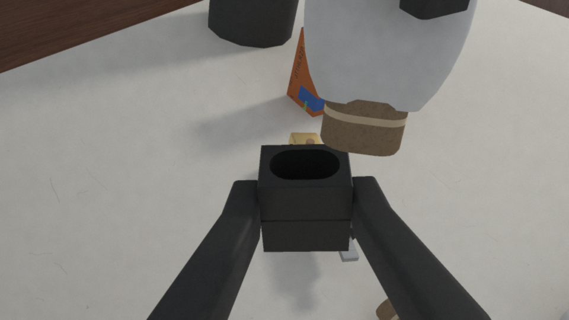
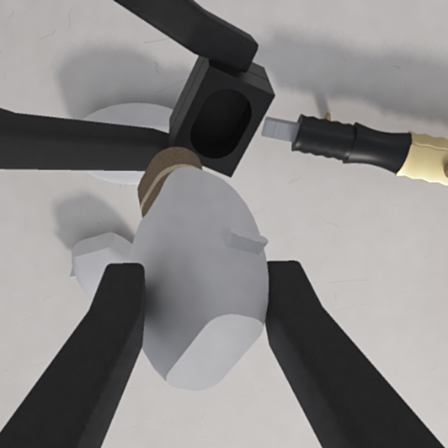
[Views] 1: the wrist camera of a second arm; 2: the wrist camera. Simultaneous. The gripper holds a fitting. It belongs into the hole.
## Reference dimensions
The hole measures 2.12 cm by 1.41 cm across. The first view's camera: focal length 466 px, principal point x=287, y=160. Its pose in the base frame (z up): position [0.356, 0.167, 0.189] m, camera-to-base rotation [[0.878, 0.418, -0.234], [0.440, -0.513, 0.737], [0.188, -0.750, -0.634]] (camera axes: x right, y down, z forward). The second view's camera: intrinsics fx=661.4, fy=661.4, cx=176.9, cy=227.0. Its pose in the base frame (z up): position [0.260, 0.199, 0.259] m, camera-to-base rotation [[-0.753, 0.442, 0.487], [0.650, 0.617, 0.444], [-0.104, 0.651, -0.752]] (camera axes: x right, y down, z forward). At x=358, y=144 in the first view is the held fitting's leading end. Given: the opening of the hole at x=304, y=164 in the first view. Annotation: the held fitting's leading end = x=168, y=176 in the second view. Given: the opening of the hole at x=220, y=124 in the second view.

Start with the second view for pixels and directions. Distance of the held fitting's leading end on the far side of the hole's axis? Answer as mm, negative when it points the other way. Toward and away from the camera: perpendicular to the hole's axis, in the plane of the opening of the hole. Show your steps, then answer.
The second view: tip at x=168, y=176, hole at x=220, y=124
The first view: tip at x=358, y=144, hole at x=304, y=164
Let g be the gap along the axis, d the offset away from the second view's camera, and s the offset to the right in the second view
s ≈ -15.0 mm
In the second view it looks 11.2 mm out along the axis: 0.35 g + 0.93 d + 0.11 s = 11.2
In the first view it looks 4.9 mm out along the axis: 0.77 g + 0.3 d + 0.57 s = 4.9
Solving: g = 14.2 mm, d = 8.5 mm
Answer: 8.5
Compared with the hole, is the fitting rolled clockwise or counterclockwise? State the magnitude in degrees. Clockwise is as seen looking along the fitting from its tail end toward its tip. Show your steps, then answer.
Across its tip, its midline runs from x=146, y=169 to x=189, y=182
Matched to the hole, that would run from x=145, y=170 to x=190, y=182
So it's rolled about 2° clockwise
Answer: Clockwise, 2°
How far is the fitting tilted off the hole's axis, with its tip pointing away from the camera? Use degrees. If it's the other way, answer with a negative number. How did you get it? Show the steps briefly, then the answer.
Tip at x=168, y=176
50 mm back along its center line: x=205, y=323
If it were straight, that would be at x=164, y=281
The difference has a component of 50.2 px farther from the camera
At about 3.94 px/mm, that's 50.2 / 3.94 = 12.7 mm
Its tail end leans asin(12.7 / 50) = 15° that way, so its tip points closer to the camera
Answer: -15
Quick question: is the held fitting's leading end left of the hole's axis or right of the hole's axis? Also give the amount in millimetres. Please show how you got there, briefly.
Tip at x=168, y=176, hole at x=220, y=124
Gap along the axis ≈ 14.3 mm
Pushed straight in, it lands at x=169, y=155
Its miss has a component of 53.2 px left
Scale that way ≈ 3.54 px/mm
Offset = 53.2 / 3.54 = 15.0 mm
Answer: Left, 15.0 mm
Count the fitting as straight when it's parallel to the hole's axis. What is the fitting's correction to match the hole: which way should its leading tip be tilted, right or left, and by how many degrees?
Right, 9 degrees
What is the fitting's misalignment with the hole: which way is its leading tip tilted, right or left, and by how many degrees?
Left, 9 degrees
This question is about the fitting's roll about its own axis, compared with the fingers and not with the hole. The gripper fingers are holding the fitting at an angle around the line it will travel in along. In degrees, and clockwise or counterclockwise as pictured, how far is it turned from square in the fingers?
29 degrees, clockwise
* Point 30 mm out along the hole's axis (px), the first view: x=302, y=74
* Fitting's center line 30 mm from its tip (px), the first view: x=382, y=27
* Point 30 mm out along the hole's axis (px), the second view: x=227, y=169
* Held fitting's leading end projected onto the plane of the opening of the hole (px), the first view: x=355, y=184
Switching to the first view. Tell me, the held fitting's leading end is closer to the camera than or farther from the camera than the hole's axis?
Closer
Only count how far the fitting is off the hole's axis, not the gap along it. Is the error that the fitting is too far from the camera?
No
